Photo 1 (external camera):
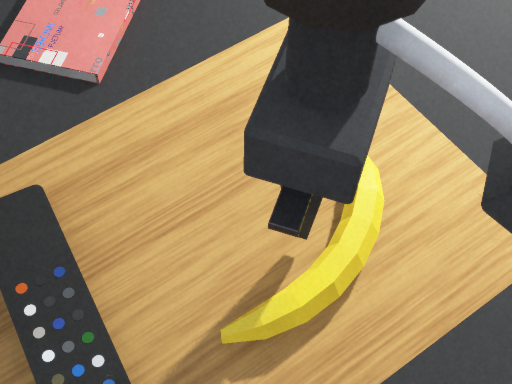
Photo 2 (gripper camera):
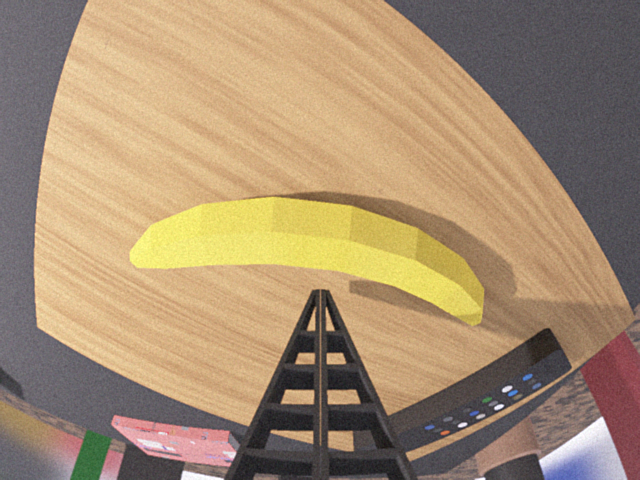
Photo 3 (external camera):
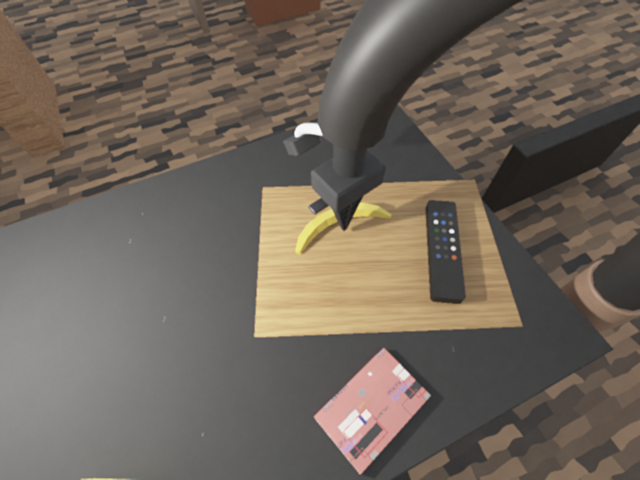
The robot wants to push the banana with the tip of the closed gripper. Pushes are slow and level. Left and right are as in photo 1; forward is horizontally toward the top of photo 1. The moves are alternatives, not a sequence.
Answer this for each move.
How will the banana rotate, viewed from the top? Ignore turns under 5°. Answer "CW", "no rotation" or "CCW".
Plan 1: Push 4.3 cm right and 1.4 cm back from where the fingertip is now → CW
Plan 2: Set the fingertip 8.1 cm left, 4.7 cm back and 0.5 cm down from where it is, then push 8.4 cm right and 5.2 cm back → CCW
